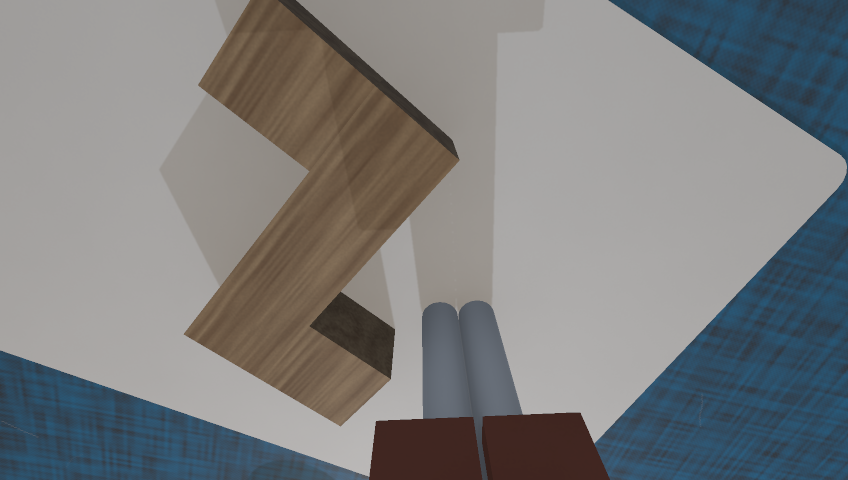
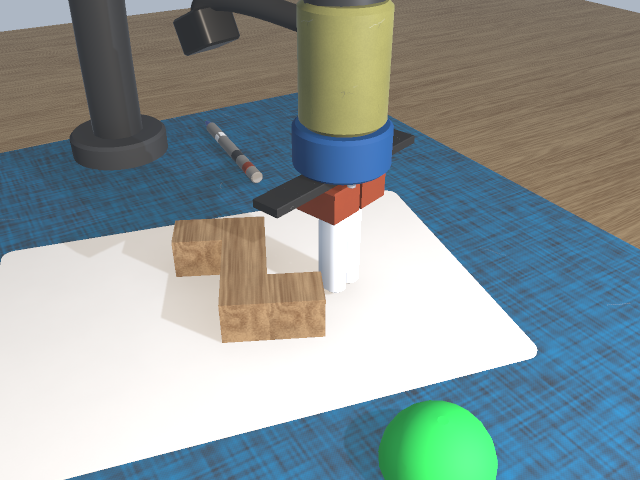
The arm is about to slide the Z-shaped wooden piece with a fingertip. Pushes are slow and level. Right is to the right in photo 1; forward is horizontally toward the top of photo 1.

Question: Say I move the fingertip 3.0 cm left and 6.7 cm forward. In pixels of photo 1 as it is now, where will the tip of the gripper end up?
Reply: [373, 149]

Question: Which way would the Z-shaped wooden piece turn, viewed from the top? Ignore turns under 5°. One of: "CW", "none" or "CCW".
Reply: CCW

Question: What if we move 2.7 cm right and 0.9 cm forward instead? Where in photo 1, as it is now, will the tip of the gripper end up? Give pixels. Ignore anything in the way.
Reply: [528, 301]
